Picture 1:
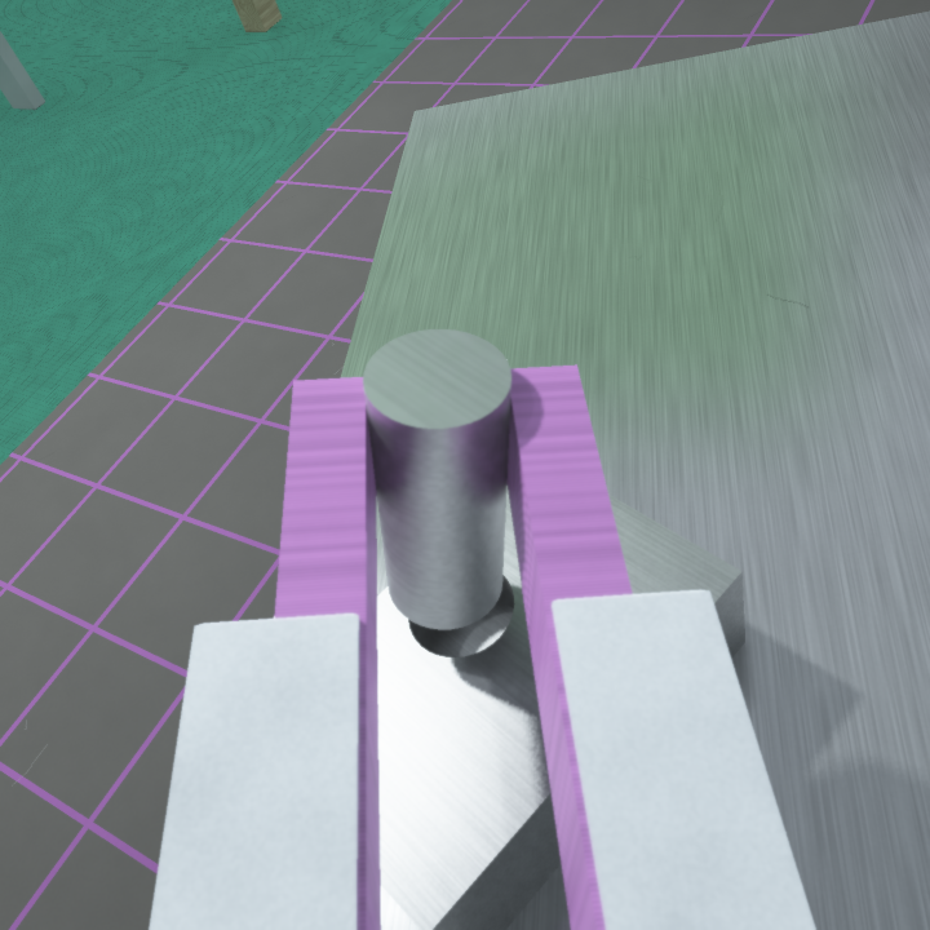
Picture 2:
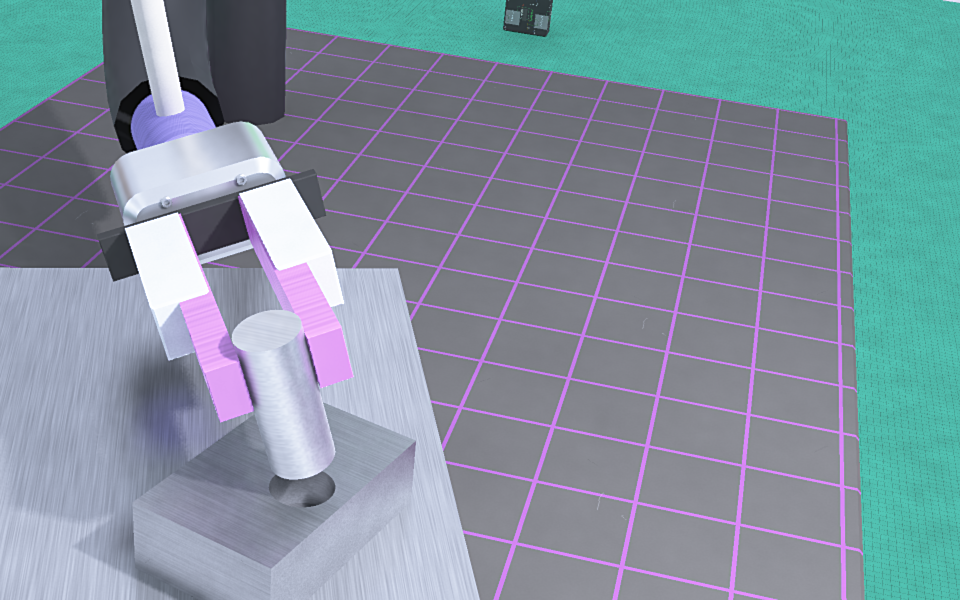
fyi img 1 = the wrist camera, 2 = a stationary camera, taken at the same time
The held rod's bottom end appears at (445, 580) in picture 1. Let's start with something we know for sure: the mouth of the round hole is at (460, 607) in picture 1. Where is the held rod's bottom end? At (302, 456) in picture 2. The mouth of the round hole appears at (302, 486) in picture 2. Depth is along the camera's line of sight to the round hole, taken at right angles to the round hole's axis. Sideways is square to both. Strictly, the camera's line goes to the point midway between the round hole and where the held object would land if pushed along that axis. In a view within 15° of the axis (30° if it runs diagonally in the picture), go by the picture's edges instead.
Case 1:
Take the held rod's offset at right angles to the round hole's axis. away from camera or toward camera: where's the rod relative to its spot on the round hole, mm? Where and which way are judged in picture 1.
toward camera, 1.0 mm
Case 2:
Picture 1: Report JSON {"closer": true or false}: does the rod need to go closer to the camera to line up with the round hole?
{"closer": false}
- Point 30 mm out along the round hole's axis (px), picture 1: (424, 535)
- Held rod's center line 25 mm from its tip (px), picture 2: (288, 407)
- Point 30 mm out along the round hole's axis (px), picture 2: (304, 424)
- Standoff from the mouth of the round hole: 13.9 mm
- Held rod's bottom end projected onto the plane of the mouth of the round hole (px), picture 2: (301, 485)
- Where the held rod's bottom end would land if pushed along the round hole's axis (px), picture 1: (460, 611)
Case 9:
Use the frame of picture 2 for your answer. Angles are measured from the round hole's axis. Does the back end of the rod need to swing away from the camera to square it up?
Yes
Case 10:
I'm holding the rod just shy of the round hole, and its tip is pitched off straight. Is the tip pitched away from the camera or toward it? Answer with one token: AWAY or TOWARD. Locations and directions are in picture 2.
AWAY
